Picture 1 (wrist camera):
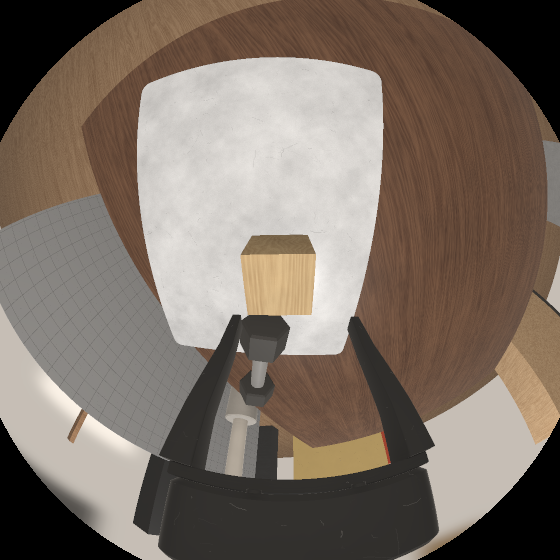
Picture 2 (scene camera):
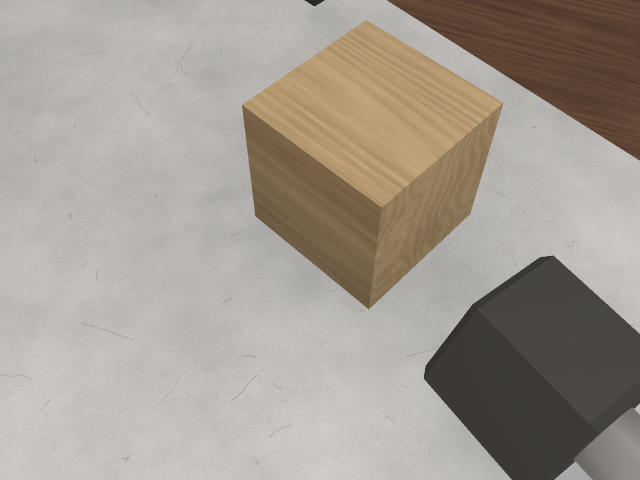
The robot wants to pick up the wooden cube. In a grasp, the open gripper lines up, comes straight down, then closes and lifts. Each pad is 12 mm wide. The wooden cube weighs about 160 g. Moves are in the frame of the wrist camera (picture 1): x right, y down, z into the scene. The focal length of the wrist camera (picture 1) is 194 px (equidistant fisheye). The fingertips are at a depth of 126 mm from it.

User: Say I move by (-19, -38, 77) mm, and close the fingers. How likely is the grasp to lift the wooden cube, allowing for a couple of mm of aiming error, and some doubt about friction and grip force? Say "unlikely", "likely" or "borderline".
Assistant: unlikely

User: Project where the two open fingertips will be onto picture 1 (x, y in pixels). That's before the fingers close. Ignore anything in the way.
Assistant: (238, 270) and (307, 272)
